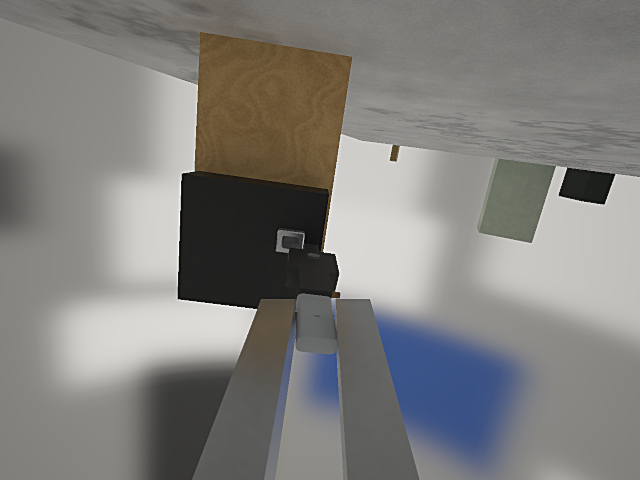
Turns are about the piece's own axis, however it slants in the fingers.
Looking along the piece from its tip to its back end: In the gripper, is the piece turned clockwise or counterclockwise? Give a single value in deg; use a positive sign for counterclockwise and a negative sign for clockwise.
11
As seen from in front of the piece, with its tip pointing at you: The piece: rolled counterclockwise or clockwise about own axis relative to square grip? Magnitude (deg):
Counterclockwise, 11 degrees
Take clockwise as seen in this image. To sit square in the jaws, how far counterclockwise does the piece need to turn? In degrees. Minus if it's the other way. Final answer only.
11
